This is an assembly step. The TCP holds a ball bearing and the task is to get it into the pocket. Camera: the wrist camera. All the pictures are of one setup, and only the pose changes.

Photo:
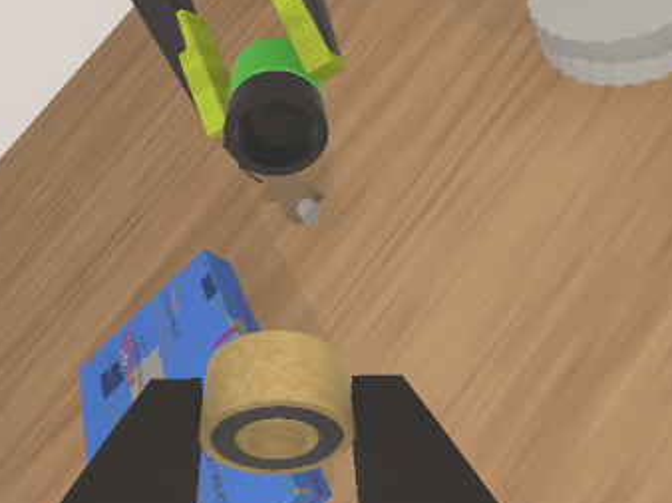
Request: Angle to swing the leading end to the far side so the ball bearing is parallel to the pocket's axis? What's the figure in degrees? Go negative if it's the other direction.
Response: 0

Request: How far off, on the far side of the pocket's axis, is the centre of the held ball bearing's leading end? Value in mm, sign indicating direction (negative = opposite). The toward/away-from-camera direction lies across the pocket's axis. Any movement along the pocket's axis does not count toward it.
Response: 0.0
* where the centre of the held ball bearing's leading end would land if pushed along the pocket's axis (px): [276, 135]

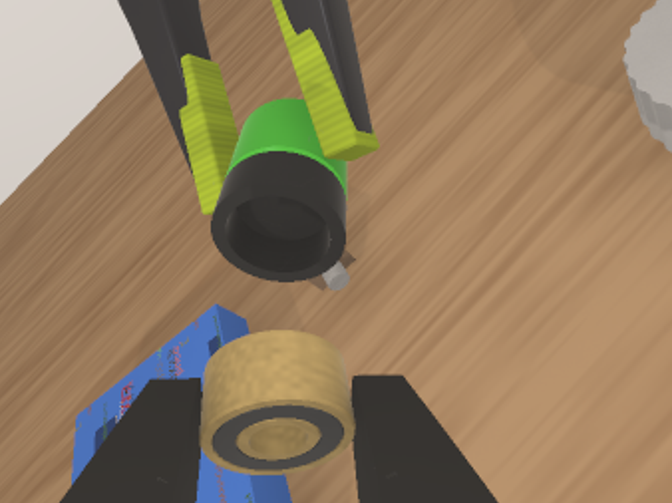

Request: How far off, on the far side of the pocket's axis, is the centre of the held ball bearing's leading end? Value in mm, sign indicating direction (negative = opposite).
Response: -1.0
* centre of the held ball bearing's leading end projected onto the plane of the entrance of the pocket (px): [293, 234]

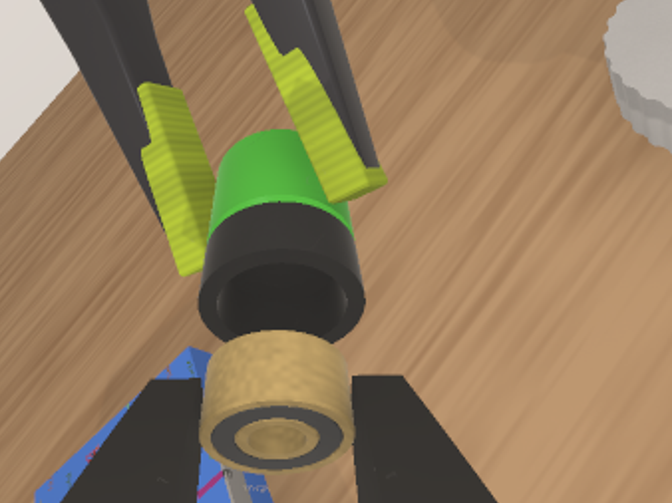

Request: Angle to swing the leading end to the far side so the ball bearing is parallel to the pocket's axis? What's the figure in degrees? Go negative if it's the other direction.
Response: 0

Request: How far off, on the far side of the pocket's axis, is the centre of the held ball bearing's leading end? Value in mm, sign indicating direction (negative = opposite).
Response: 2.3
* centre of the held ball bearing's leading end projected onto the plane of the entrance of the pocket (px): [276, 317]

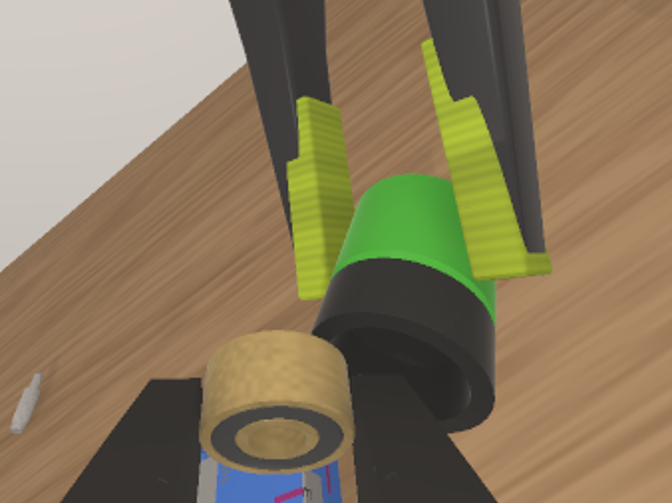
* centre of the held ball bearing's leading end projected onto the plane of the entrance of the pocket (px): [290, 339]

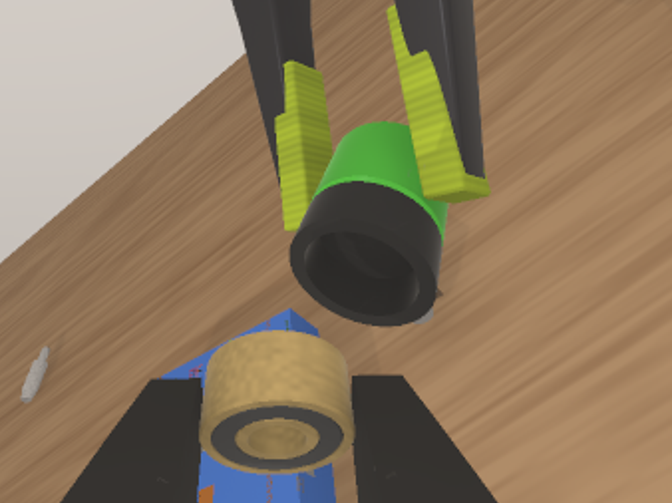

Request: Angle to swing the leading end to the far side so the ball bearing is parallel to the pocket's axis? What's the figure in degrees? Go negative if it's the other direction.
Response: -4
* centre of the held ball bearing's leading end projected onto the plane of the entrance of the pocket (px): [320, 261]

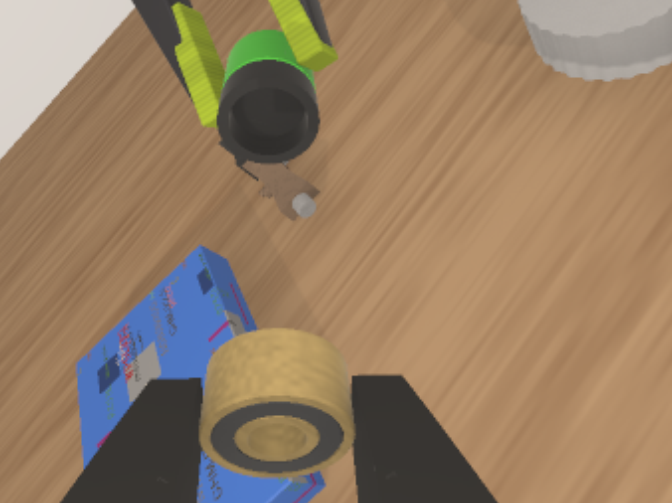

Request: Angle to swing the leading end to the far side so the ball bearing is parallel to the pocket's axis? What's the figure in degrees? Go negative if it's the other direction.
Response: -2

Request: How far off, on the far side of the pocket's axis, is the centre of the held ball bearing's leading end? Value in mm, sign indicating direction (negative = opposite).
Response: 1.9
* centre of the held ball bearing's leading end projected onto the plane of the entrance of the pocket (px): [276, 129]

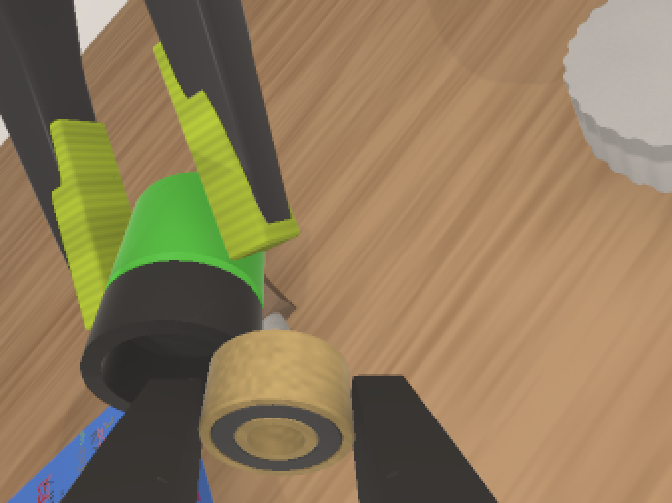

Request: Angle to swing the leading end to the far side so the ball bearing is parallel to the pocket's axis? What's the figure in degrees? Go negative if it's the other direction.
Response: -1

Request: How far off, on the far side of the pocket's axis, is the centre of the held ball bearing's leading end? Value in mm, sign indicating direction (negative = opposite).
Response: -3.0
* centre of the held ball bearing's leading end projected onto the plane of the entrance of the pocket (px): [279, 368]

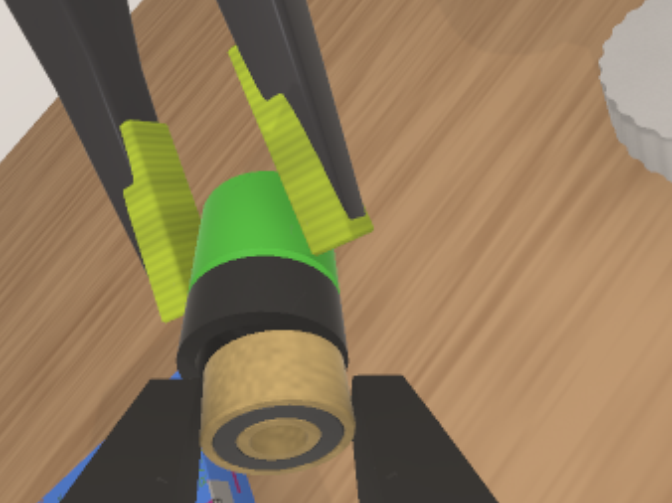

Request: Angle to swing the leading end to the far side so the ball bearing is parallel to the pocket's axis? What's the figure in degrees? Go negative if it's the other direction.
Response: 0

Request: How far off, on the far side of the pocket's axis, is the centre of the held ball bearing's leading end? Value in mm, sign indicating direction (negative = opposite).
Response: -3.2
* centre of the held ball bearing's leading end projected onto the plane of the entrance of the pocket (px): [274, 352]
